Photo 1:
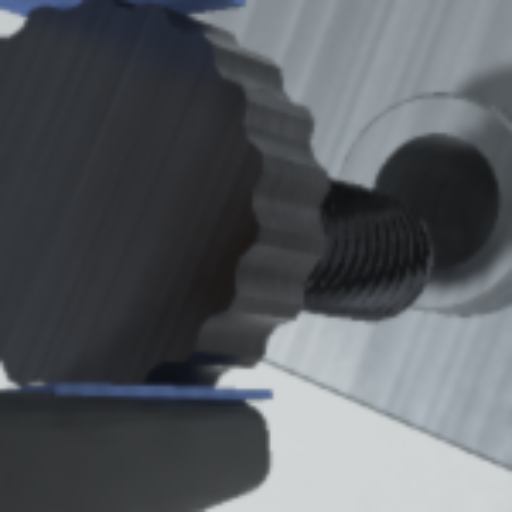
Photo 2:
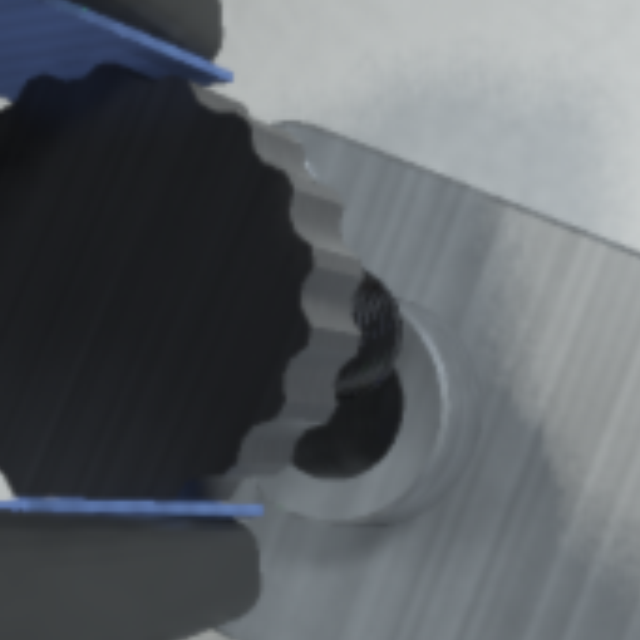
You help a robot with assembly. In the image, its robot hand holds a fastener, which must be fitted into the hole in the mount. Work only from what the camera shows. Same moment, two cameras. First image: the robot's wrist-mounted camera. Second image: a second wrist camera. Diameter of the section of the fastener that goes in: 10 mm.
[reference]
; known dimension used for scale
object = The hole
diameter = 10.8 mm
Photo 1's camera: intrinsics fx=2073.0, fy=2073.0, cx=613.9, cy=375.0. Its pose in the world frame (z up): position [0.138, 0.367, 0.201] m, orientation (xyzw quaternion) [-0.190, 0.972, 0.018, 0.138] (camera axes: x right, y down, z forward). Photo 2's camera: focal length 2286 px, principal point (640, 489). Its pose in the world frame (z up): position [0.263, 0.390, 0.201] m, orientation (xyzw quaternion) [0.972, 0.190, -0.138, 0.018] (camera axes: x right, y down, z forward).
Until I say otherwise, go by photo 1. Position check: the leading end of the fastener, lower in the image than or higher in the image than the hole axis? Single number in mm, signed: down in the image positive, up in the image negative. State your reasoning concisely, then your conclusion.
Leading end at (377, 258), hole at (434, 201)
Gap along the axis ≈ 5.5 mm
Pushed straight in, it lands at (404, 263)
Its miss has a component of 66.6 px down in the image
Scale that way ≈ 12.8 px/mm
Offset = 66.6 / 12.8 = 5.2 mm
So: 5.2

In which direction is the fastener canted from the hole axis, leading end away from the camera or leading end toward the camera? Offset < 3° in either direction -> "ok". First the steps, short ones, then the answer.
If it were straight, the fastener would be seen about 23° from end-on
It's seen about 27° from end-on
Its back end leans 27 - 23 = 4° away from the camera, so its leading end points toward the camera
So: Toward

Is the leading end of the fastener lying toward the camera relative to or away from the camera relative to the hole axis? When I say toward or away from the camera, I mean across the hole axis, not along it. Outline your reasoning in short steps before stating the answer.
Photo 1: leading end at (377, 258), hole at (434, 201)
Photo 2: leading end at (336, 332), hole at (334, 405)
Let g be the gap along the axis, d the offset away from photo 1's camera, and s the offset downward in photo 1
s ≈ 5.2 mm
In photo 1 it looks 3.1 mm out along the axis: 0.37 g + 0.93 d - 0.04 s = 3.1
In photo 2 it looks 0.5 mm out along the axis: 0.4 g - 0.91 d - 0.09 s = 0.5
Solving: g = 5.5 mm, d = 1.4 mm
So: Away
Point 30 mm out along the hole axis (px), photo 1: (267, 155)
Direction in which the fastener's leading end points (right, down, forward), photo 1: [0.35, 0.04, 0.94]
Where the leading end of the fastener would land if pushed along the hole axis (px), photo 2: (367, 339)
